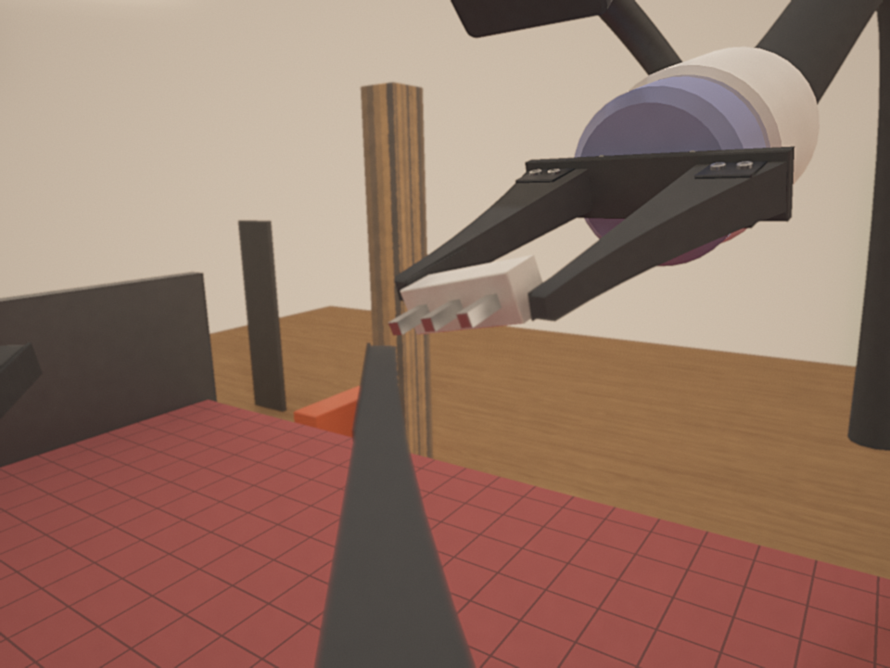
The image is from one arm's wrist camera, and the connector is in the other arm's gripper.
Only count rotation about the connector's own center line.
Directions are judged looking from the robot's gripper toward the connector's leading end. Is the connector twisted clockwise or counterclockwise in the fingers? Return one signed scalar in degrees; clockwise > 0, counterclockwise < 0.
13
